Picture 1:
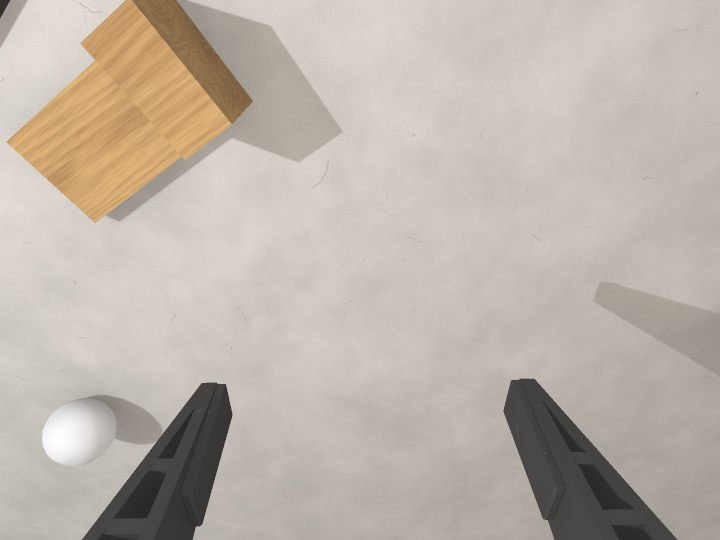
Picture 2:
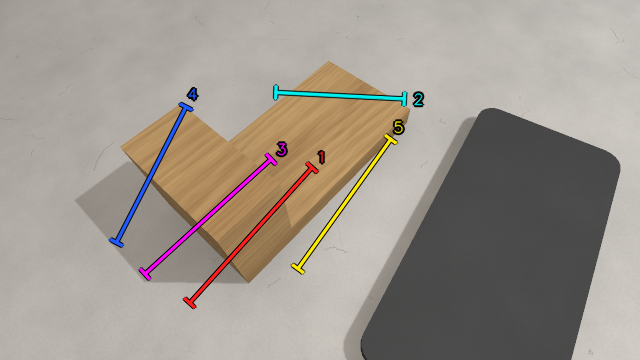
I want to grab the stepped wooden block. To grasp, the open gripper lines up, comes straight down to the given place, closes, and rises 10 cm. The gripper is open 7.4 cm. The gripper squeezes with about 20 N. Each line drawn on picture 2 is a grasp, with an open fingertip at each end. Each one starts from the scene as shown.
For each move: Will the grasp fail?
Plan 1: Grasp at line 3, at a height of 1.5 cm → No.
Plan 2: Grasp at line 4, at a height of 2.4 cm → Yes.
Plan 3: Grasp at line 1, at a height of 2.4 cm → No.
